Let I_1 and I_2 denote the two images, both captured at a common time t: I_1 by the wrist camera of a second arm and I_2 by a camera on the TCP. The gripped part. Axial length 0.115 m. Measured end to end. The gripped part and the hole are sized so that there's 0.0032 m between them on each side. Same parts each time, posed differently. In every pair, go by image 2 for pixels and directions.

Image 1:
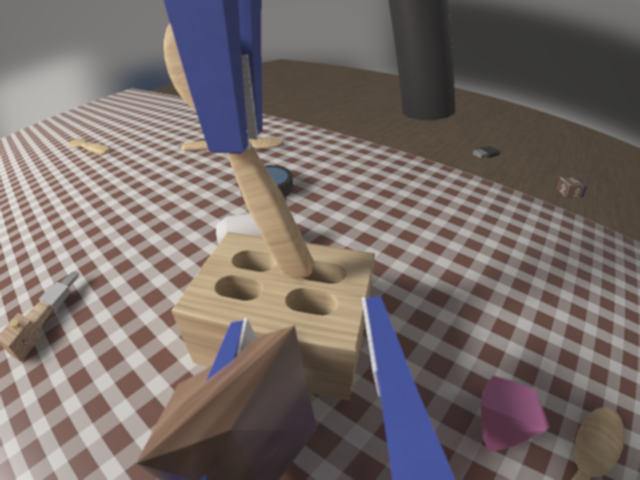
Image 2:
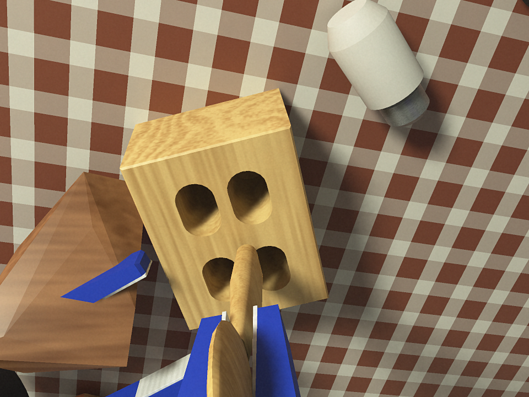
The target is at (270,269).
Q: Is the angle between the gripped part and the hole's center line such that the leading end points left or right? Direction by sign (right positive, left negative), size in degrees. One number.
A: 3

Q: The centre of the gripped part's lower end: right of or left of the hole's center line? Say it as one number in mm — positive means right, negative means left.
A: -7

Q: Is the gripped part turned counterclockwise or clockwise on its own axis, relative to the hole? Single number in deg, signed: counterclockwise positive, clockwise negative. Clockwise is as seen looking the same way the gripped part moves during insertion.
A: 0

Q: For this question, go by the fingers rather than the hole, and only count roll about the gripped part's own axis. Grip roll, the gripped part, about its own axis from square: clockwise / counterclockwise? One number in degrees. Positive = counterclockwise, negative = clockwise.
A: 1
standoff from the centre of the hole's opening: 3 mm

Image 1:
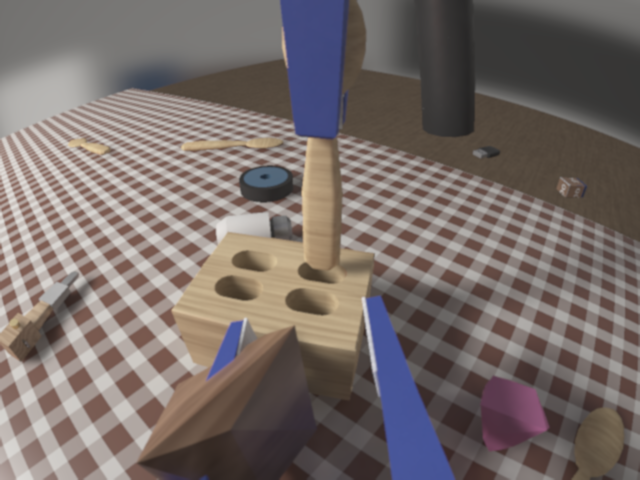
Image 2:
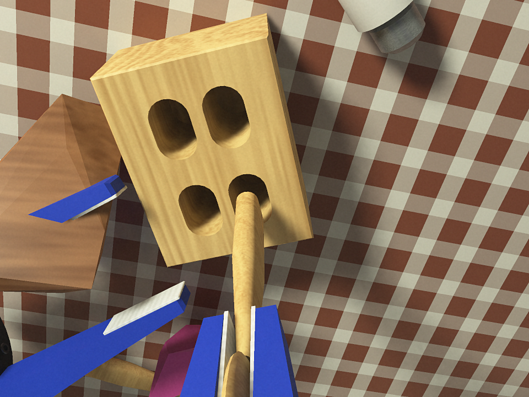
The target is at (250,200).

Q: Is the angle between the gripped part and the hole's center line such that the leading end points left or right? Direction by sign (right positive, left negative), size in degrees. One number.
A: 0

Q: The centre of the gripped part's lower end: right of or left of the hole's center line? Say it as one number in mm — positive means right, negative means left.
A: 0

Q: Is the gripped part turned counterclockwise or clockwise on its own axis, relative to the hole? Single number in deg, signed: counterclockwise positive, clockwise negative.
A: 0

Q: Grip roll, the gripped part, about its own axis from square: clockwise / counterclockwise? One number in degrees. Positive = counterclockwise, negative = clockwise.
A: 0
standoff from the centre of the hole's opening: 3 mm

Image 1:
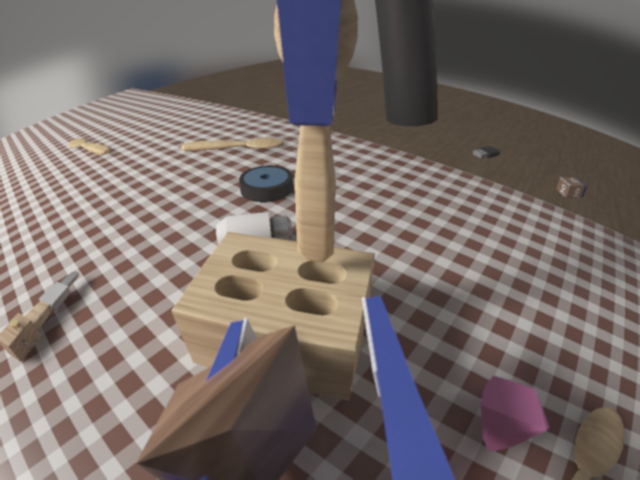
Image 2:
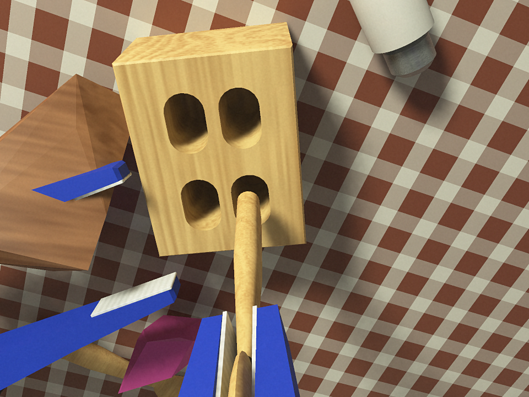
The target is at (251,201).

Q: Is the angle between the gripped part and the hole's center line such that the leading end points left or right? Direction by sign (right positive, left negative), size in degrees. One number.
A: 0

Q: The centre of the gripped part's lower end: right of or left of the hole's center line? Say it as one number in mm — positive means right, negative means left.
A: 0

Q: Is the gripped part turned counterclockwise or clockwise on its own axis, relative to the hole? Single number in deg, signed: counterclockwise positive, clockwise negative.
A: 0

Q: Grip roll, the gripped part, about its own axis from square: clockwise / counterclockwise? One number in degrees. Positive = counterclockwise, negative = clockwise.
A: -8
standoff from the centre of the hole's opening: 8 mm

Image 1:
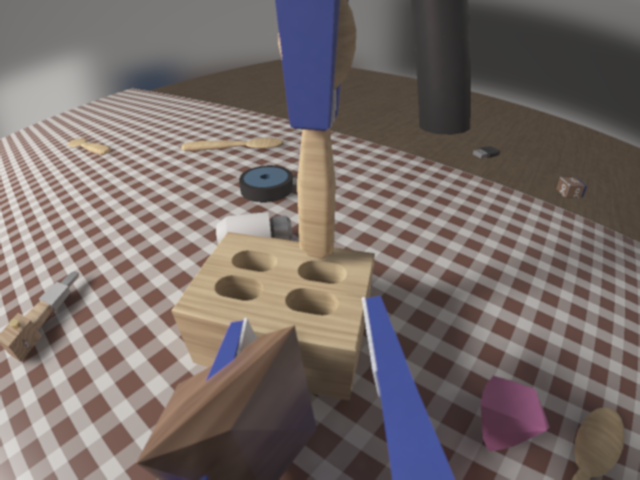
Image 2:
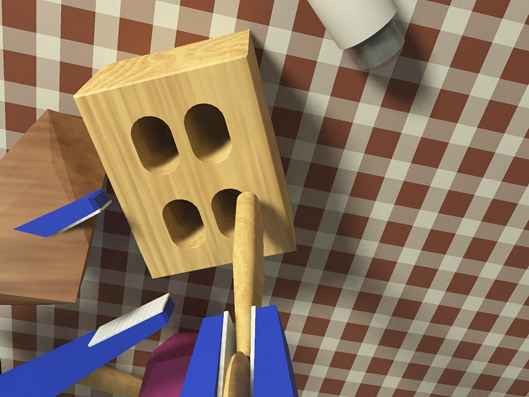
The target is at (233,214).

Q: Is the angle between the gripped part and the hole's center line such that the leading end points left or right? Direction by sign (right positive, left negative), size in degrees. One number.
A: 0

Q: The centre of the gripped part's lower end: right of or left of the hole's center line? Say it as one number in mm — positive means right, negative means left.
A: 6

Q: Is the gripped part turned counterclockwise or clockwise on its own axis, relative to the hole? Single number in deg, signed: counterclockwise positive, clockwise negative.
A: -2

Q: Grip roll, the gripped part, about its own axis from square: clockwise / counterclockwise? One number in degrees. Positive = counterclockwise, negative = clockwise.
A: -2
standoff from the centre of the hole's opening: 3 mm

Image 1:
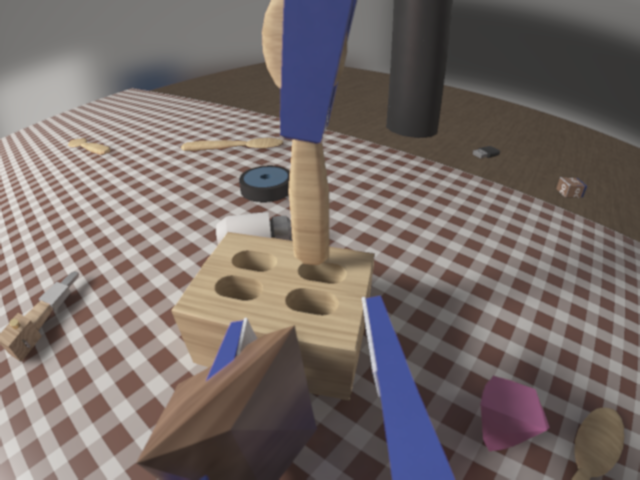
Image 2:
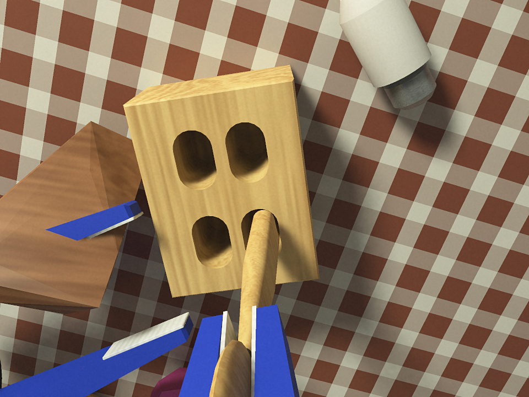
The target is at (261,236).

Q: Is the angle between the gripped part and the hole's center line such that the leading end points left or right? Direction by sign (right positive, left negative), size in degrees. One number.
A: 3

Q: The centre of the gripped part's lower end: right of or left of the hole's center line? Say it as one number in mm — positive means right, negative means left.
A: 2

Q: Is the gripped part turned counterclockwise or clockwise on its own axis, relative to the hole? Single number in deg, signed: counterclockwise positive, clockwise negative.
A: 4

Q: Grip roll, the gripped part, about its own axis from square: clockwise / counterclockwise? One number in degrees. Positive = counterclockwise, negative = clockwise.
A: 0
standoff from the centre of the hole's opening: 3 mm
